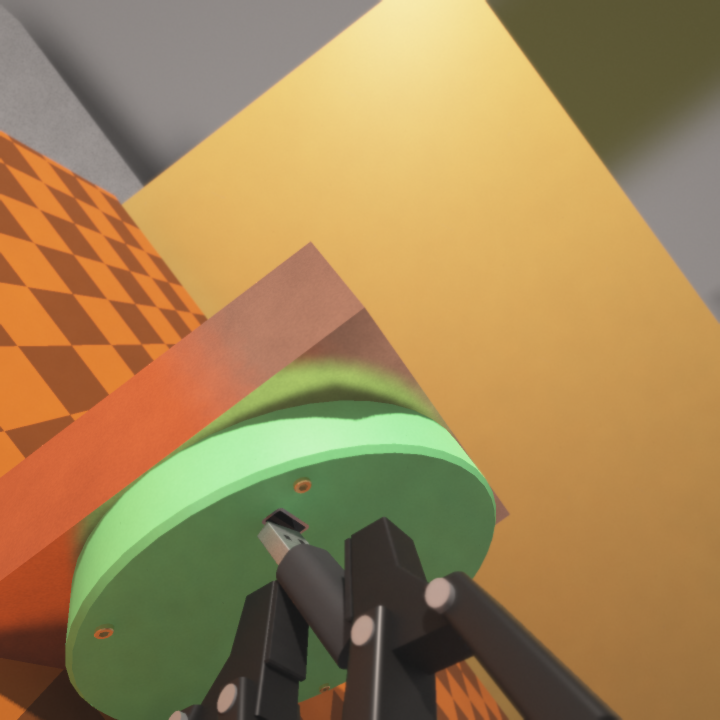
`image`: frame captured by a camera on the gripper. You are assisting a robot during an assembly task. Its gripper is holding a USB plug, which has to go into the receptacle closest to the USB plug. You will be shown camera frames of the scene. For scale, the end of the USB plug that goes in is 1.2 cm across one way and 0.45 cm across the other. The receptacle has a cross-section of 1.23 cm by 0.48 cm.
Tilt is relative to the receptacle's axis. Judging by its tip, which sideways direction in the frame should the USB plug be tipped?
Right
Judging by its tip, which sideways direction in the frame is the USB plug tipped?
Left
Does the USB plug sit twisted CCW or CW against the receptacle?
It sits twisted 9.3° CCW.
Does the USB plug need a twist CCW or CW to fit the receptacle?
It needs a 9.3° twist CW.
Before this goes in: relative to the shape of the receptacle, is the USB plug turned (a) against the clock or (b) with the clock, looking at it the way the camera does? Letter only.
a
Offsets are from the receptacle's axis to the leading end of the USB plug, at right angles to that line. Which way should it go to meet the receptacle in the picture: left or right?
Right
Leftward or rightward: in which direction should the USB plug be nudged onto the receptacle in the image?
Rightward
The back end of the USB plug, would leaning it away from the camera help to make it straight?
Yes
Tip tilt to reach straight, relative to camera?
9.1° toward the camera.
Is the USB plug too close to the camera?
Yes.
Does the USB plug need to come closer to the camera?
No.
